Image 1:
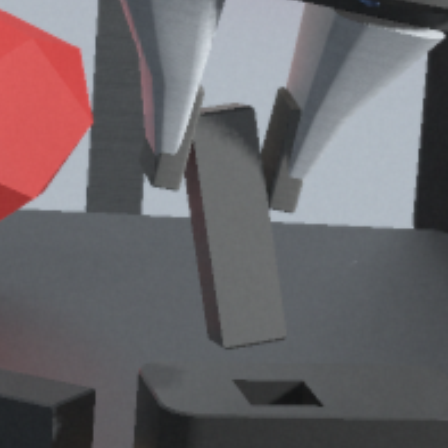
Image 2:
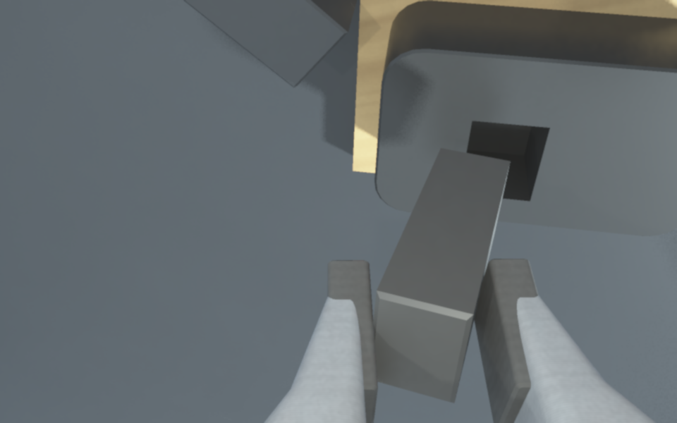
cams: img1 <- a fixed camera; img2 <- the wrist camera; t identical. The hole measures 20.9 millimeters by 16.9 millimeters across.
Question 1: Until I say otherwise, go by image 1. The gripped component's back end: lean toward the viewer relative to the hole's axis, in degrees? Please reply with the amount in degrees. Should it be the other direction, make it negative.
-6

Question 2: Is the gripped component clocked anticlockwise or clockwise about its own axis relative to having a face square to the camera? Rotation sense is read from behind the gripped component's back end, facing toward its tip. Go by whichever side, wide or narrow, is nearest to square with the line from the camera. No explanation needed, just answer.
Anticlockwise

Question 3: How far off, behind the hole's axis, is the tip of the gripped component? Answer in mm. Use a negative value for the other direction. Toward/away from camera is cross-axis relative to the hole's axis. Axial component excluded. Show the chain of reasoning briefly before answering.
Image 1: tip at [247, 340], hole at [277, 392]
Image 2: tip at [468, 191], hole at [502, 162]
Let g be the gap along the axis, d the offset away from image 1's camera, and s the offset to the right in image 1
s ≈ -7.7 mm
In image 1 it looks 11.1 mm out along the axis: 0.96 g + 0.27 d = 11.1
In image 2 it looks 5.4 mm out along the axis: 0.59 g - 0.72 d + 0.37 s = 5.4
Solving: g = 12.0 mm, d = -1.6 mm
Answer: -1.6

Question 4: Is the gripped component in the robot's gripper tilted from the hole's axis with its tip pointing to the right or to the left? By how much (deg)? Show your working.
Tip at [247, 340]
50 mm back along its center line: [215, 120]
If it were straight, that would be at [264, 121]
The difference has a component of 48.8 px to the left
At about 4.5 px/mm, that's 48.8 / 4.5 = 10.8 mm
Its back end leans asin(10.8 / 50) = 12° that way, so its tip points to the right
Answer: Right, 12°
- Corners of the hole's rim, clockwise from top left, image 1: [232, 379], [303, 380], [324, 406], [250, 405]
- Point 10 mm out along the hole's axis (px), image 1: [280, 350]
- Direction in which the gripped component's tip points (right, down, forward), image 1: [0.14, 0.98, 0.16]
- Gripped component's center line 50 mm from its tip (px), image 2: [419, 340]
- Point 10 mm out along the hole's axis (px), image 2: [504, 189]
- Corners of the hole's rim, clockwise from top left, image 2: [472, 120], [550, 127], [530, 201], [458, 194]
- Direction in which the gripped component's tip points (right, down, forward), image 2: [0.31, -0.50, 0.81]
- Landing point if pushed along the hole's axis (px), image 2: [467, 158]
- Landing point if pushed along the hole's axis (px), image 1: [243, 392]
